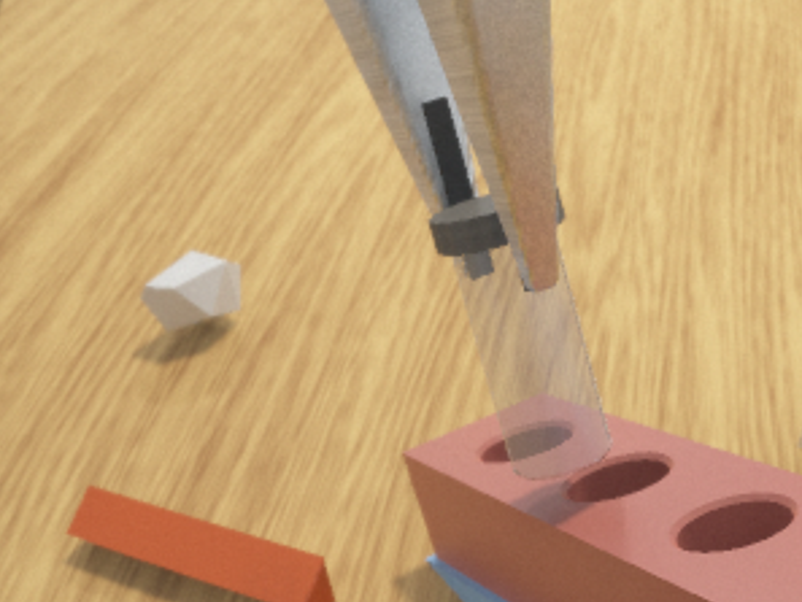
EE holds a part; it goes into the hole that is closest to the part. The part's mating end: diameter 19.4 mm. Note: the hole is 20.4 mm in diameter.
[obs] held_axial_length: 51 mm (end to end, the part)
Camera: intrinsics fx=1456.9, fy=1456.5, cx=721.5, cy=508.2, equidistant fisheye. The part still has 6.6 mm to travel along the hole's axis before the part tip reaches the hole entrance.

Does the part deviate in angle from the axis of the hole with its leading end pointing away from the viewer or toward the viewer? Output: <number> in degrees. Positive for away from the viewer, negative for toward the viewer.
0
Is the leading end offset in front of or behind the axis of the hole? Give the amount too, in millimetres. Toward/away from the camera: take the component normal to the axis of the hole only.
1.5 mm in front
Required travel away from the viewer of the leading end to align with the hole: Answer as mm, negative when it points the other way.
1.5
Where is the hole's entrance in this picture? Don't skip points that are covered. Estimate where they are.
(616,476)
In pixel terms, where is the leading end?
(563,460)
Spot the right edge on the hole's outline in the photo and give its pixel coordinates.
(667,462)
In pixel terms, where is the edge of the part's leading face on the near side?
(567,475)
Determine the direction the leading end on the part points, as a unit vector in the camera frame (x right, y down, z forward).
[0.22, 0.90, 0.38]
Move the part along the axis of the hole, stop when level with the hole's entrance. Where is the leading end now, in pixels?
(572,491)
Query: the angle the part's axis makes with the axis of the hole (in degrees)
0
